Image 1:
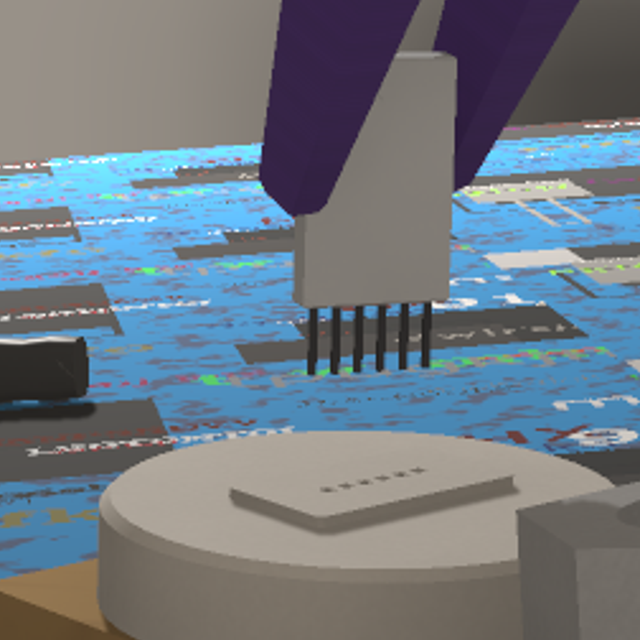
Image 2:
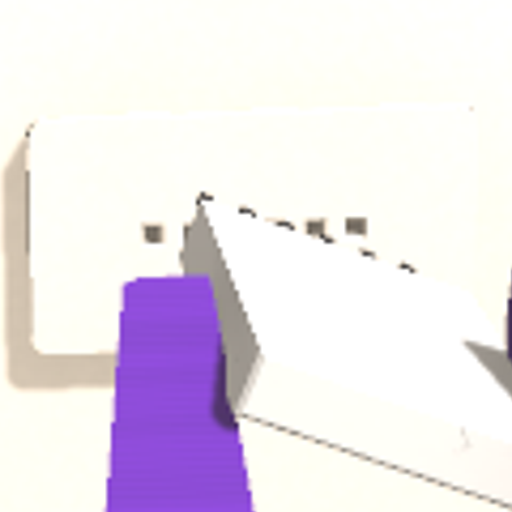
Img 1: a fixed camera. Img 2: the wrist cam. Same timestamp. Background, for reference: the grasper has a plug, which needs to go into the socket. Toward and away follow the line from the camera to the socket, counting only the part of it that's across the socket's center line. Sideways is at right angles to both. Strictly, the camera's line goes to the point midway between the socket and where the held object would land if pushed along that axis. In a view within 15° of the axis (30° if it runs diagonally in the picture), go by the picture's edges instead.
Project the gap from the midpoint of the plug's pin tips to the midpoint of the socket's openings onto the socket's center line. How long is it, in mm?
10.9 mm
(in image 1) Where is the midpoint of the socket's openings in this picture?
[373, 480]
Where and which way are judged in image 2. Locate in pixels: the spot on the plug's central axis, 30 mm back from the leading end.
[392, 410]
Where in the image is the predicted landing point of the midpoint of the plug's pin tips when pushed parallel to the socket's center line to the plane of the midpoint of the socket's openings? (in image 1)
[365, 471]
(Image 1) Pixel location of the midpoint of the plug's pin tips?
[368, 371]
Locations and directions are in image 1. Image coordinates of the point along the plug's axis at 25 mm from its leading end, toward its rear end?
[376, 138]
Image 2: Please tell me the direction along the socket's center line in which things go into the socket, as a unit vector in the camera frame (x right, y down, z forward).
[-0.03, -0.28, 0.96]
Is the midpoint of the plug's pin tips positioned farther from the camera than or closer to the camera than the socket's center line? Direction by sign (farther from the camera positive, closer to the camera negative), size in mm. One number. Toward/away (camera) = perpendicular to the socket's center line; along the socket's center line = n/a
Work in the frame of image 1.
3.3
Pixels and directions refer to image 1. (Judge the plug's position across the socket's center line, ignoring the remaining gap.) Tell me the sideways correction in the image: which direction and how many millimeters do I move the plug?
Right, 0.8 mm
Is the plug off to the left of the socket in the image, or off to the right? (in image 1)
It's off to the left.
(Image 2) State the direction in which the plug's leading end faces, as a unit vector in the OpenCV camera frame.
[-0.03, -0.28, 0.96]
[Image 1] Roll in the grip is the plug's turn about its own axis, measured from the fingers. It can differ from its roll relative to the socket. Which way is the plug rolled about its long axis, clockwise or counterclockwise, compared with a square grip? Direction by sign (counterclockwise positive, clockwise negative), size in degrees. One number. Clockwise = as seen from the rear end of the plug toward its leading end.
-22
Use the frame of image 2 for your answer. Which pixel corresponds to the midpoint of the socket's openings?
[253, 232]
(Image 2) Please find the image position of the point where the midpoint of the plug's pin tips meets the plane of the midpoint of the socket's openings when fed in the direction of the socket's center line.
[279, 184]
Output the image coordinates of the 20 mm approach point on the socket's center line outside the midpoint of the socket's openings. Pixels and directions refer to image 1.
[378, 294]
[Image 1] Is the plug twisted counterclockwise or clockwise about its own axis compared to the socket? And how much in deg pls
Clockwise, 22 deg
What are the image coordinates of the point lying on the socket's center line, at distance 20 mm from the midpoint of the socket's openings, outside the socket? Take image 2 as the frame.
[298, 334]
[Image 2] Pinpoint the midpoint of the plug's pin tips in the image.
[304, 235]
